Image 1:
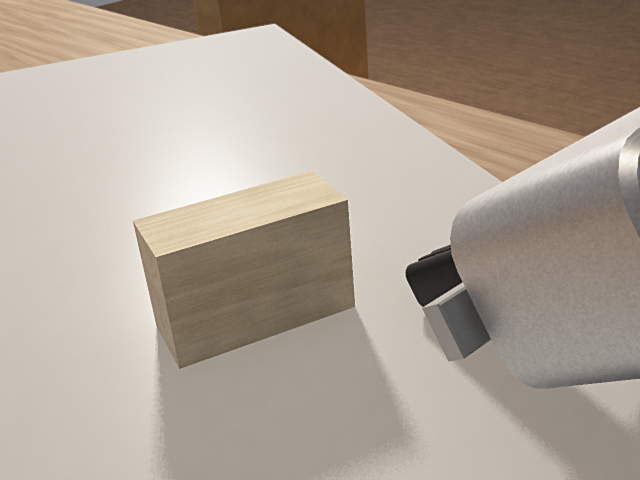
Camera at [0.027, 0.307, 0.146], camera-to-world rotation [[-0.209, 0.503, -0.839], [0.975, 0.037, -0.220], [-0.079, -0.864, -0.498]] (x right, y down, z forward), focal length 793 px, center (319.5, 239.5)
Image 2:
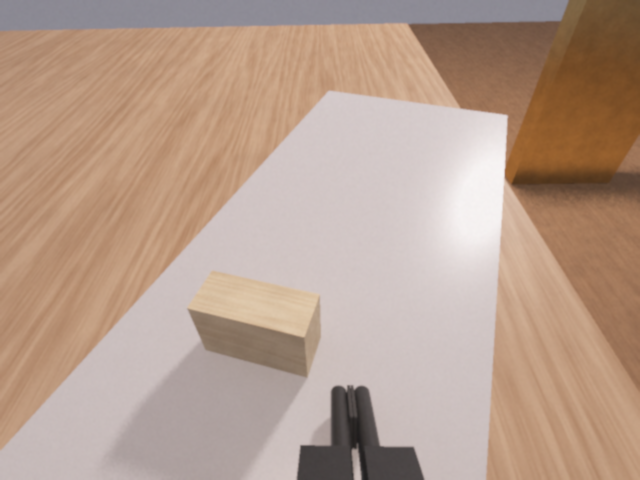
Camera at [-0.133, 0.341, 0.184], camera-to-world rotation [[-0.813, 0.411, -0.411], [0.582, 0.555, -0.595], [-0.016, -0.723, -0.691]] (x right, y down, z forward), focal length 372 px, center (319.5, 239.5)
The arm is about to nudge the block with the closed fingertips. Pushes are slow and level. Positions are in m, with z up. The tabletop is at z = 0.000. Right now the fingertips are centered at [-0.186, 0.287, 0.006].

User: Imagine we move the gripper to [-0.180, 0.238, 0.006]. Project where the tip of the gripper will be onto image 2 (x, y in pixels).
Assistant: [284, 334]

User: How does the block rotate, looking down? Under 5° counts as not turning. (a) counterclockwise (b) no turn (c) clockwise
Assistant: a

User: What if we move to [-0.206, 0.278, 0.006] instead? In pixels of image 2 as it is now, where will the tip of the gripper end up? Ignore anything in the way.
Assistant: [368, 362]
